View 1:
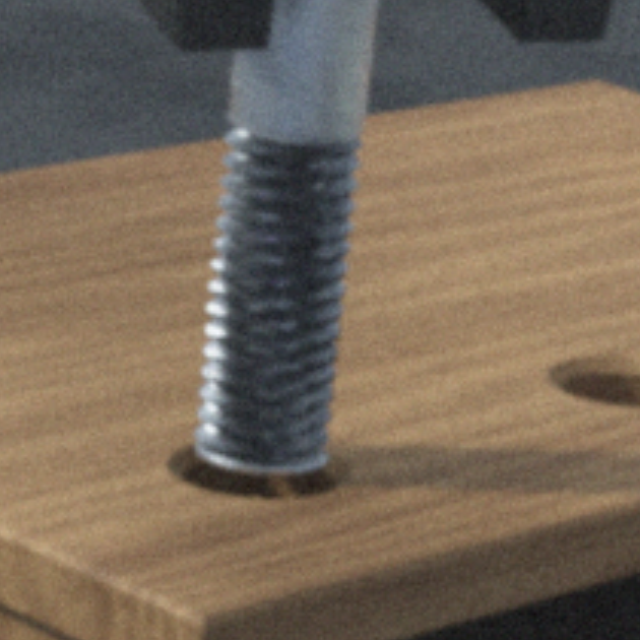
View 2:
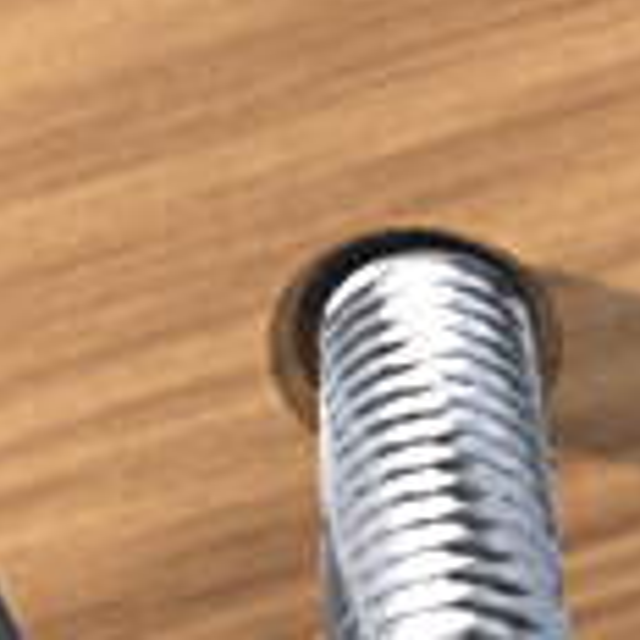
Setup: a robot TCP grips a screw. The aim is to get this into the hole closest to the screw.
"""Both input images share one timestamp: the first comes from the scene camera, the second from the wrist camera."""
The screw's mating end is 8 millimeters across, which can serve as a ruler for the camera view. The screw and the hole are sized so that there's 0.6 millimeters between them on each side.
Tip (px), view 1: (260, 457)
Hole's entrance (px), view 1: (260, 468)
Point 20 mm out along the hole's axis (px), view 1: (279, 139)
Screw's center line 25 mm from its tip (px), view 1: (304, 45)
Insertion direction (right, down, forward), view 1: [-0.10, 0.94, 0.31]
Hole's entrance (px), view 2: (415, 347)
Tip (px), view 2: (424, 333)
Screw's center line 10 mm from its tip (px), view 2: (438, 529)
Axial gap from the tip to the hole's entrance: 0.3 mm
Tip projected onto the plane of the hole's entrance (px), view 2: (424, 327)
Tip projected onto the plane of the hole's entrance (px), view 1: (259, 462)

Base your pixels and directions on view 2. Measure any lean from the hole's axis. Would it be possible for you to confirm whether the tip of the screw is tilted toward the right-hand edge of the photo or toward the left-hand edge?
It is tilted toward the left-hand edge.

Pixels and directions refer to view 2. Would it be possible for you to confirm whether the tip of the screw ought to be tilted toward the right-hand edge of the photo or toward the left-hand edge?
It ought to be tilted toward the right-hand edge.

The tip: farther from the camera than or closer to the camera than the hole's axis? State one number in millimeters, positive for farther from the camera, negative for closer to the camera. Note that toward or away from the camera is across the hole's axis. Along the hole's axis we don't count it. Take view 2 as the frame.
-0.9

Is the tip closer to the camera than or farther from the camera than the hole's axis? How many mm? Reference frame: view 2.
Closer, 0.9 mm
